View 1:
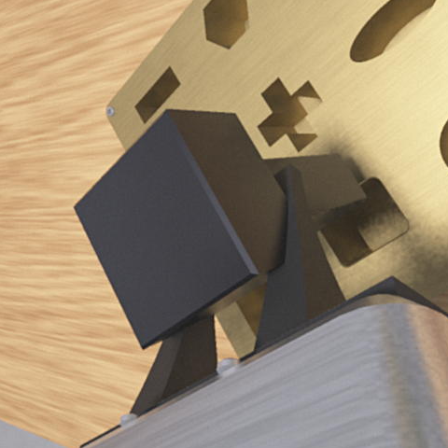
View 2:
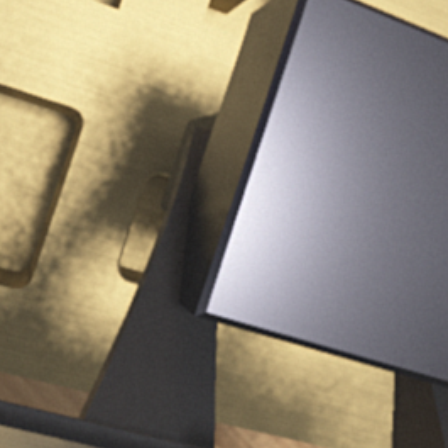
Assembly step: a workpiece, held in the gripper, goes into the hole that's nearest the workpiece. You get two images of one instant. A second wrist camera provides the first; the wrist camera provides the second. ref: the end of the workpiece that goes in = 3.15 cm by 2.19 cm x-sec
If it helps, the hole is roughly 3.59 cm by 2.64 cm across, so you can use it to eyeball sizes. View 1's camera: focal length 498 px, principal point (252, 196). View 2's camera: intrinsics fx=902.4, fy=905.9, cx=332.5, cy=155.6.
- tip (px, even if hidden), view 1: (323, 195)
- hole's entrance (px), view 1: (358, 223)
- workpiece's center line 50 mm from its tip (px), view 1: (257, 211)
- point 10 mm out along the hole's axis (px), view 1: (349, 226)
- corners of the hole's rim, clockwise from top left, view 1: (311, 218), (375, 174), (411, 228), (343, 269)
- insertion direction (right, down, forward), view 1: [0.55, -0.11, 0.83]
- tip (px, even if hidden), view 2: (237, 184)
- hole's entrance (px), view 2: (202, 244)
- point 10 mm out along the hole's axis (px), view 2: (210, 247)
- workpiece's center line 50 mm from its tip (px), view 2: (300, 189)
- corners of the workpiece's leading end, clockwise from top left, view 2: (191, 124), (306, 164), (281, 243), (164, 205)
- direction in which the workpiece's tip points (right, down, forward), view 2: [-0.33, 0.01, 0.94]
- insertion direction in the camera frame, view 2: [-0.32, 0.01, 0.95]
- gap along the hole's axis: 16 mm
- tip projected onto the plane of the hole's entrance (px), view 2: (223, 183)
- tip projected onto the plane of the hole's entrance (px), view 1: (339, 191)
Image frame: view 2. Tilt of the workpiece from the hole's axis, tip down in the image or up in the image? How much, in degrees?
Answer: 0 degrees
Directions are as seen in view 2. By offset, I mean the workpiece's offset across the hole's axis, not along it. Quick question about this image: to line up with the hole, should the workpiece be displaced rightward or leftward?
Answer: It should be displaced leftward.
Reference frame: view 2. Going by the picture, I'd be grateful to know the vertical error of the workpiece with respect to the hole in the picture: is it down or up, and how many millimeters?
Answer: Up, 15 mm
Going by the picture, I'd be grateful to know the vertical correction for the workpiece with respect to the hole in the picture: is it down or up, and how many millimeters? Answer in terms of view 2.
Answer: Down, 15 mm
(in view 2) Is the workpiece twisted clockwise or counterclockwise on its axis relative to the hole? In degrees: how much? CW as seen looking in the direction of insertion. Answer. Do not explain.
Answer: clockwise, 1 degree
